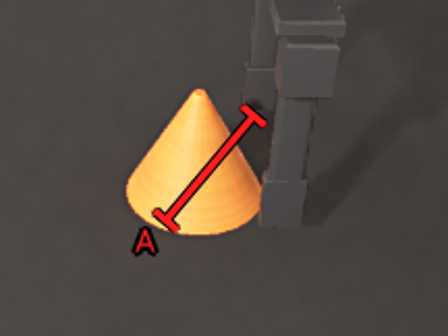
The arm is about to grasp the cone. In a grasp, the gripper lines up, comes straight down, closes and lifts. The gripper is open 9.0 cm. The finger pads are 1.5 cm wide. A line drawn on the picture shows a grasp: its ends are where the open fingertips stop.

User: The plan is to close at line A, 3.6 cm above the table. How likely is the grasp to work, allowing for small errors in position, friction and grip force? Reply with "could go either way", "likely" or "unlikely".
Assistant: unlikely
